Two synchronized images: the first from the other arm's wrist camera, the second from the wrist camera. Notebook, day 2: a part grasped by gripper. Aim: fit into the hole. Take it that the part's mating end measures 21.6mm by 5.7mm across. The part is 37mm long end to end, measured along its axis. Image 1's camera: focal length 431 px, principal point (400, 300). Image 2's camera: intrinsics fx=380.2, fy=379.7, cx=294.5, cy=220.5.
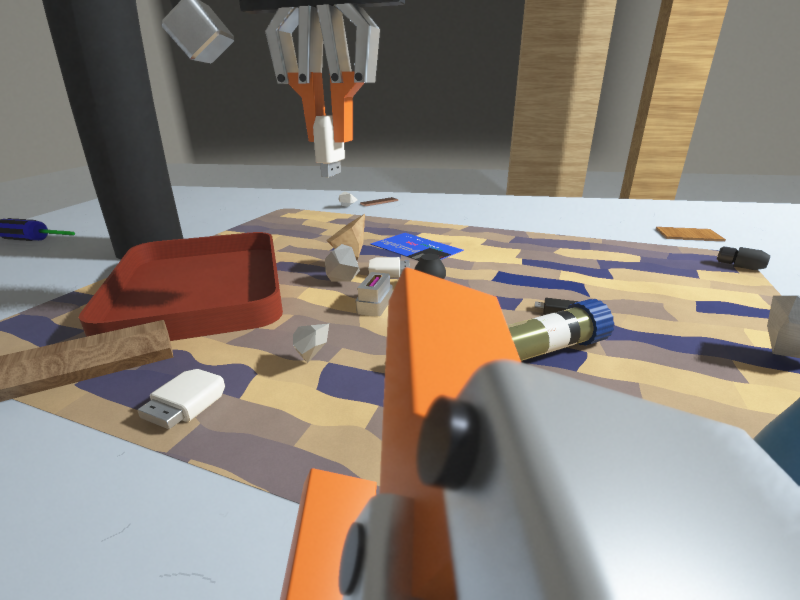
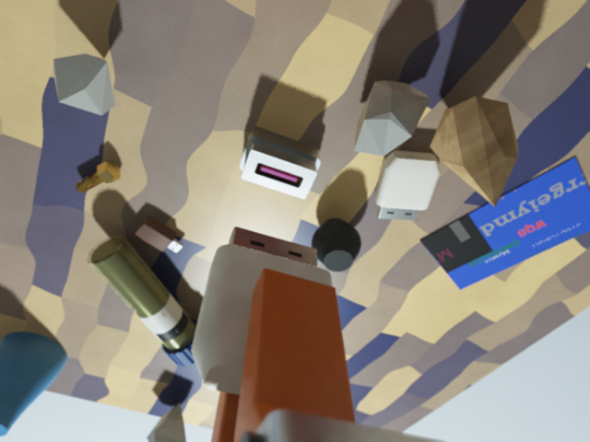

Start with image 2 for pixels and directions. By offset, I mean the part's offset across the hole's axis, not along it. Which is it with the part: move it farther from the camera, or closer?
Move it farther from the camera, 26.2 mm.
